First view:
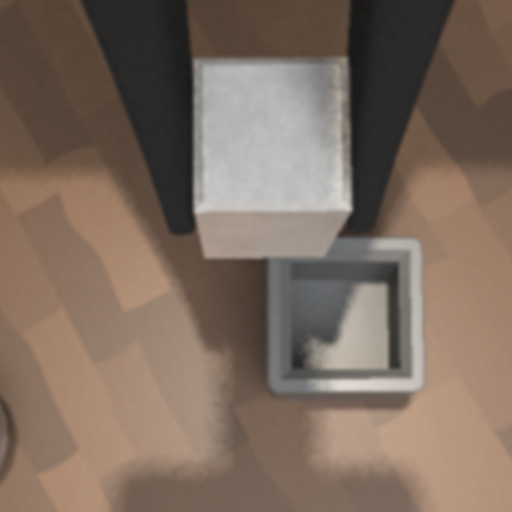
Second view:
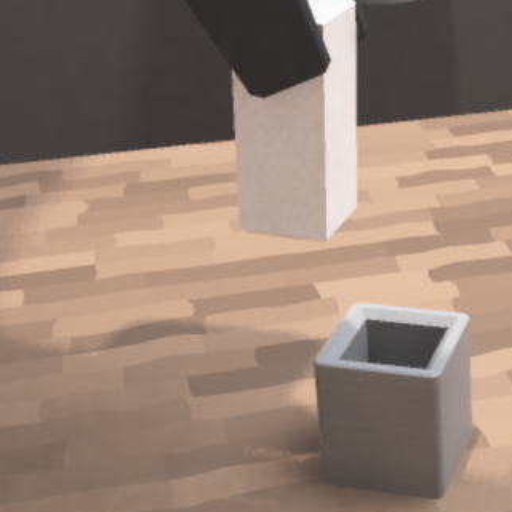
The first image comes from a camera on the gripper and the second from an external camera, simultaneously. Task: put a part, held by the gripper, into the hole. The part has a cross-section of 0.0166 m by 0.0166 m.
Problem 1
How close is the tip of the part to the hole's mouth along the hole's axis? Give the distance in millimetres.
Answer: 30 mm

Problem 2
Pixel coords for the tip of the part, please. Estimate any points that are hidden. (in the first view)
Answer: (263, 200)

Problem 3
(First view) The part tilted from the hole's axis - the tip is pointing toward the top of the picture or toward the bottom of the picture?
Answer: up

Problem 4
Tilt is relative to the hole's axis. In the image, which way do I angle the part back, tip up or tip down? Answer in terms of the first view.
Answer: Tip down

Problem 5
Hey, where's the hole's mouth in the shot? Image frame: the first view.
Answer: (346, 313)

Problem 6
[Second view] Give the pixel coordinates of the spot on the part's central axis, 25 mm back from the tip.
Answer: (296, 92)

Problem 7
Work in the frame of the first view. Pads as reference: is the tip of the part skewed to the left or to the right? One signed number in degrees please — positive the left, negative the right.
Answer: 2

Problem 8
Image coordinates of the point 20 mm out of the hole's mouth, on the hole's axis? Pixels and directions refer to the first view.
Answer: (354, 297)

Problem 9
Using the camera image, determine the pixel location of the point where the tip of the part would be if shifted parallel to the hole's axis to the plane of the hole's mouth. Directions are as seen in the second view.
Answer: (311, 363)

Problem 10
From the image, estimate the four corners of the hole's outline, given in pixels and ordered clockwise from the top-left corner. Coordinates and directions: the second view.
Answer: (365, 311), (448, 320), (423, 364), (336, 354)

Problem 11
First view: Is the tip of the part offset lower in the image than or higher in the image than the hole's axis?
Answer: higher

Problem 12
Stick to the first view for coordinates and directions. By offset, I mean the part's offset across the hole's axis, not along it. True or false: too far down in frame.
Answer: False

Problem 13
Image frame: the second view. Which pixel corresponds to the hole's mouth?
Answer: (393, 336)

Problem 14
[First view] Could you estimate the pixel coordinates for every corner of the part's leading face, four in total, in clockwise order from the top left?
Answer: (211, 149), (314, 148), (316, 251), (212, 252)

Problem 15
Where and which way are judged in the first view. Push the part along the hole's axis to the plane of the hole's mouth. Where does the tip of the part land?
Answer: (265, 239)

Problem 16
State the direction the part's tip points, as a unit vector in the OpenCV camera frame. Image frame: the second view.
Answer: [-0.03, 0.92, 0.38]

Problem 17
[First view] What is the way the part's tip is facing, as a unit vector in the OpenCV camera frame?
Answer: [-0.01, 0.11, 0.99]

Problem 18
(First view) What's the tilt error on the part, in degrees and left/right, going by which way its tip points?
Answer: 2° left

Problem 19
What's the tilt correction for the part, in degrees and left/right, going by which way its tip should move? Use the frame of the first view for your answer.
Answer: 2° right

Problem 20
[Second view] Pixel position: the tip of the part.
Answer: (299, 222)

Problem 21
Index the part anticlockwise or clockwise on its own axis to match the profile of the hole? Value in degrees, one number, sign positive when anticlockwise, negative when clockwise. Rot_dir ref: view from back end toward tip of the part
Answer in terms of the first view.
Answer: -1

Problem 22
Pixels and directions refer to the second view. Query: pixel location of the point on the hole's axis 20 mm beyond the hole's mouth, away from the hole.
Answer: (388, 247)
